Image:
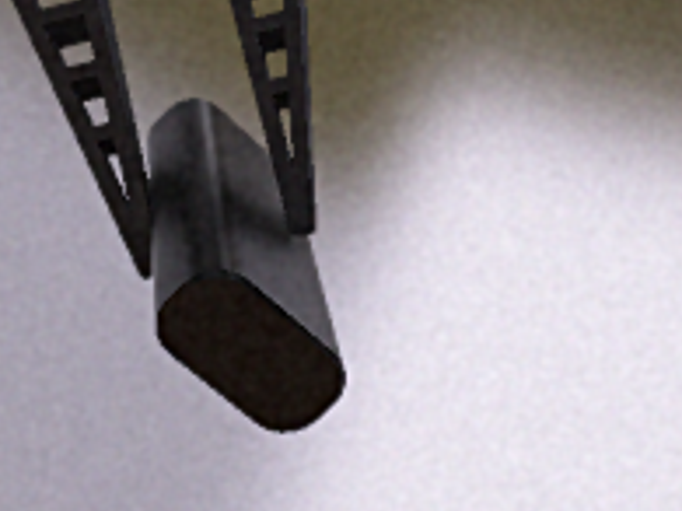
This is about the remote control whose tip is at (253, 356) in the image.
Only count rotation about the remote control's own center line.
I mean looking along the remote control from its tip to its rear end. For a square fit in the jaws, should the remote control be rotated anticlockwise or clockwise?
Clockwise
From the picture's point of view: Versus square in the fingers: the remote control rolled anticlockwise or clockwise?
Anticlockwise
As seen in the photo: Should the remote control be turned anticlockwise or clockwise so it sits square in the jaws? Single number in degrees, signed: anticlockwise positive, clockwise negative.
-28
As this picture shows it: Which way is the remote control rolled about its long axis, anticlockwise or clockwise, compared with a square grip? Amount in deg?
Anticlockwise, 28°
